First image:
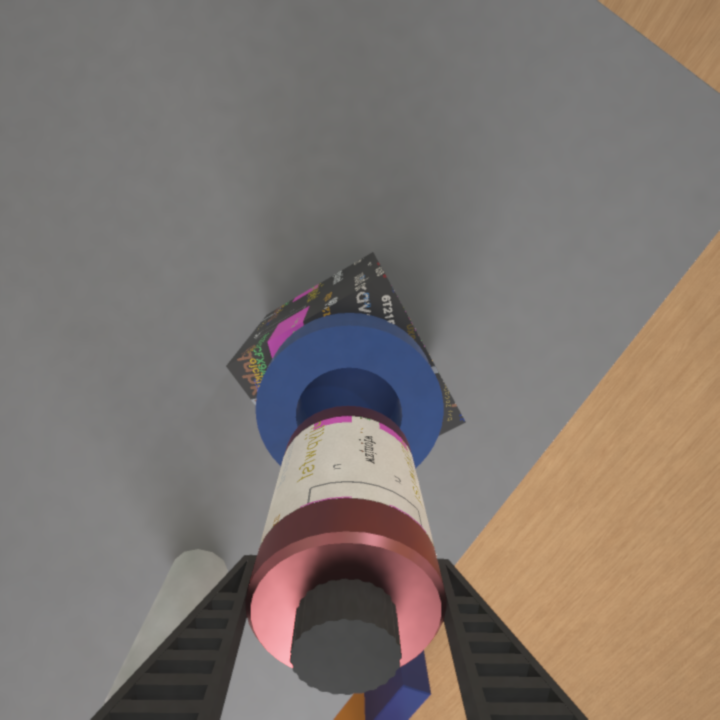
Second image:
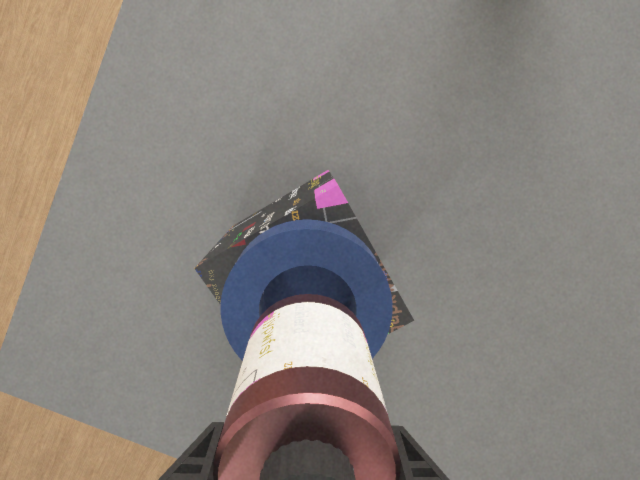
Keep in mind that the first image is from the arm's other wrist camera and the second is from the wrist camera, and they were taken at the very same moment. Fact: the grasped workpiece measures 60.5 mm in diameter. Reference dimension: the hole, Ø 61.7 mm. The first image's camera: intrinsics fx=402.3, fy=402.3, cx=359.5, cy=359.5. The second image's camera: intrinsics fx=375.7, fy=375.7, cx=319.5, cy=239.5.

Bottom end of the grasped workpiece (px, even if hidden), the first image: [348, 460]
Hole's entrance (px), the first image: [349, 417]
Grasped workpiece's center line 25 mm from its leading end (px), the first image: [348, 494]
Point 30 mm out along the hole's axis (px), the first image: [348, 445]
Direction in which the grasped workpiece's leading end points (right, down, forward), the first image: [-0.02, -0.35, 0.94]
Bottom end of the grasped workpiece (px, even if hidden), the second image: [307, 346]
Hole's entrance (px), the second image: [307, 311]
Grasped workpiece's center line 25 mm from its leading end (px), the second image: [307, 375]
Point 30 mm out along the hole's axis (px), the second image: [307, 335]
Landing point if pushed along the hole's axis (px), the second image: [308, 311]
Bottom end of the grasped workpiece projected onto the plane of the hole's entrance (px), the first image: [348, 417]
